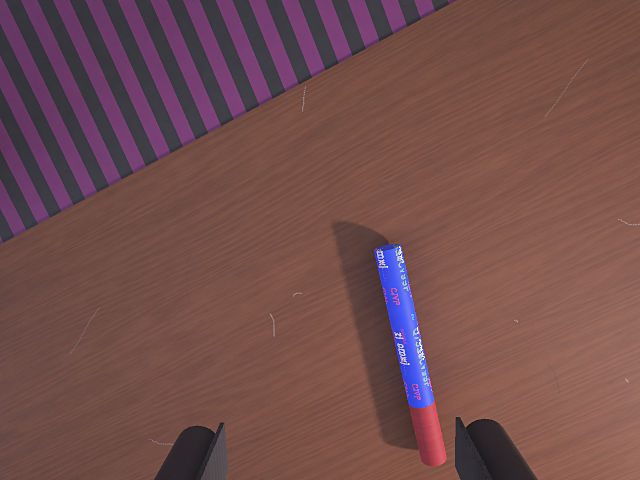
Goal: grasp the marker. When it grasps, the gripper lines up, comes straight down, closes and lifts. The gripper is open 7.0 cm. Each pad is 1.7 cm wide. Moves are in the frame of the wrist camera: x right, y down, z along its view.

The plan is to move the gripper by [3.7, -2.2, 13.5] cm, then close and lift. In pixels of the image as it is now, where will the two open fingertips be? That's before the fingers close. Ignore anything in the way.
[333, 308] and [448, 305]

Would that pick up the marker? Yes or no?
Yes

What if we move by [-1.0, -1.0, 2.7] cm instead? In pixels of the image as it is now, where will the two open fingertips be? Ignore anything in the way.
[215, 385] and [405, 380]

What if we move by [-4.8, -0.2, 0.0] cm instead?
[72, 438] and [298, 433]

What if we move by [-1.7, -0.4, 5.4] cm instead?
[213, 380] and [376, 375]

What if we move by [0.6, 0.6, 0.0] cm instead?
[244, 466] and [473, 461]

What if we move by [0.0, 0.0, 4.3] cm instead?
[248, 397] and [422, 393]

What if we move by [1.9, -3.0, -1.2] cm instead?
[285, 360] and [536, 353]

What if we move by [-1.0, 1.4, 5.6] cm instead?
[229, 418] and [391, 414]
